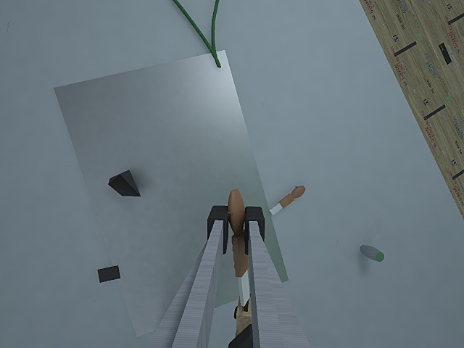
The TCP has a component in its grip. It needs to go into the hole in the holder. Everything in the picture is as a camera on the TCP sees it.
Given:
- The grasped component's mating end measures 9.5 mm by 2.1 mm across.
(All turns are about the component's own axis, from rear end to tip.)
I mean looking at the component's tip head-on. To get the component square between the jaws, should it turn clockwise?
yes
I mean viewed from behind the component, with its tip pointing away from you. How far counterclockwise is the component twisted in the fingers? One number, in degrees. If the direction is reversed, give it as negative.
-22.7
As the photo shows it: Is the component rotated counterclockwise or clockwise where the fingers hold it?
clockwise
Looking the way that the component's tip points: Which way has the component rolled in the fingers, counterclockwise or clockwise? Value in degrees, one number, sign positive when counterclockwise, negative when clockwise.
-22.7
